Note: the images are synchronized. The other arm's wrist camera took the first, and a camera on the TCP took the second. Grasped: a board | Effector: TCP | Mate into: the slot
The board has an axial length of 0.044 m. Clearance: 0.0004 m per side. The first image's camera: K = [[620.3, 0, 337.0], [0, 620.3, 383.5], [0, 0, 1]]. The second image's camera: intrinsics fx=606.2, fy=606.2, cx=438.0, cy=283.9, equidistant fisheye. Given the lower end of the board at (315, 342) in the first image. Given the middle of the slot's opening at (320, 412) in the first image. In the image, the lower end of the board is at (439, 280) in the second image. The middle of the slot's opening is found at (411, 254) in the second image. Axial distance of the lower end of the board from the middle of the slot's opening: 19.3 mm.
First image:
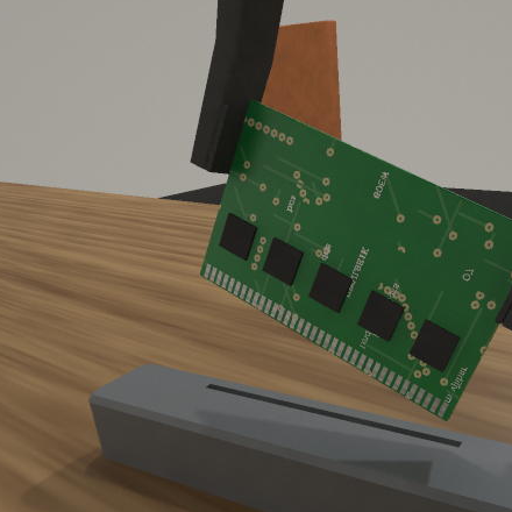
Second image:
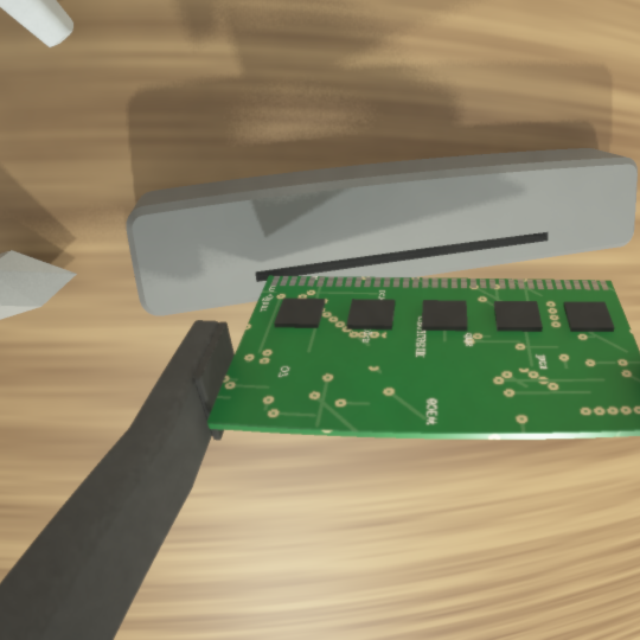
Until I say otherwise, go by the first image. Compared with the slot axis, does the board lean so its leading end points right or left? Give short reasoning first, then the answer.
Leading end at (315, 342)
30 mm back along its center line: (361, 225)
If it were straight, that would be at (305, 217)
The difference has a component of 55.2 px right
At about 4.51 px/mm, that's 55.2 / 4.51 = 12.2 mm
Its rear end leans asin(12.2 / 30) = 24° that way, so its leading end points left
So: Left

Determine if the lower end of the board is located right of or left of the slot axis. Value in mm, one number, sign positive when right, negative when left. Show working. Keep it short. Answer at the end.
Leading end at (315, 342), slot at (320, 412)
Gap along the axis ≈ 19.3 mm
Pushed straight in, it lands at (320, 411)
Its miss has a component of 0.2 px right
Scale that way ≈ 3.9 px/mm
Offset = 0.2 / 3.9 = 0.1 mm
So: 0.1

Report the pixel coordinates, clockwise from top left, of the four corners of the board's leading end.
(203, 277), (207, 277), (442, 416), (440, 418)

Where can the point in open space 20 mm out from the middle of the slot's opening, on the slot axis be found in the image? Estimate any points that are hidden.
(314, 339)

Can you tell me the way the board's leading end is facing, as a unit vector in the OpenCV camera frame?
[-0.36, 0.84, 0.41]

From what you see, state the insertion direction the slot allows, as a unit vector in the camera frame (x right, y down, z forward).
[0.05, 0.89, 0.45]

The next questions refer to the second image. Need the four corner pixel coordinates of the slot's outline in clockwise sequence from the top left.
(258, 271), (545, 232), (545, 241), (259, 281)

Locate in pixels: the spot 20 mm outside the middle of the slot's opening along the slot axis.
(441, 281)

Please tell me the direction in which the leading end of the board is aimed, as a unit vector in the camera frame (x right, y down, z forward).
[0.01, -0.54, 0.84]

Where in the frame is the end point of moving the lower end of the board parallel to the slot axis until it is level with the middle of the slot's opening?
(412, 254)
